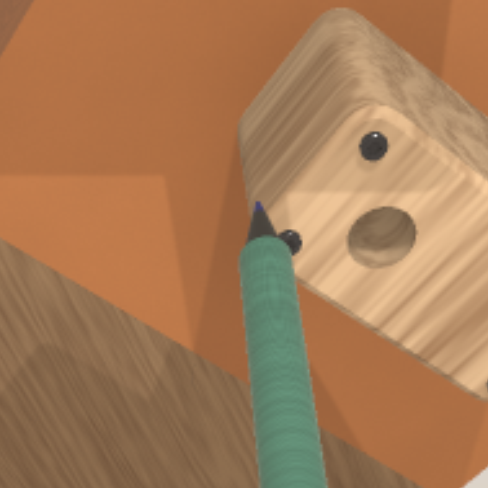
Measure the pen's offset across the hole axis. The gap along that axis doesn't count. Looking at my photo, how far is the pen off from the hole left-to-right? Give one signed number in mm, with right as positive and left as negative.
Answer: -17.3 mm

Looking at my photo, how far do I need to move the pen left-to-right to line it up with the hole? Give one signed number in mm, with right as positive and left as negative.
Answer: +17.3 mm

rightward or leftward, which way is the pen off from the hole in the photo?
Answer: leftward

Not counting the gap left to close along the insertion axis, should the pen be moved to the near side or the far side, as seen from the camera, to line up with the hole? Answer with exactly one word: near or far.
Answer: far

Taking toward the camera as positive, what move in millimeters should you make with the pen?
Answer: -13.4 mm

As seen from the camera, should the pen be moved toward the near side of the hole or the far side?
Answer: far
